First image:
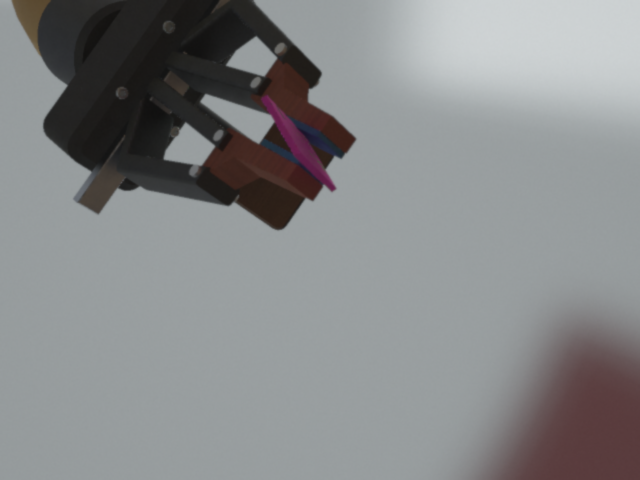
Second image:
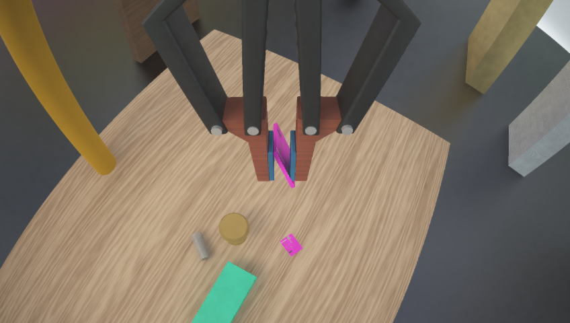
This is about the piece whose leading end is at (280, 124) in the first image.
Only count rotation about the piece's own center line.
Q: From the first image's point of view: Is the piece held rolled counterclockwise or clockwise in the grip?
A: clockwise

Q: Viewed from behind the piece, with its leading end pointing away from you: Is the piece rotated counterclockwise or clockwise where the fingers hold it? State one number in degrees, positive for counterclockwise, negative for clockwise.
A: 24
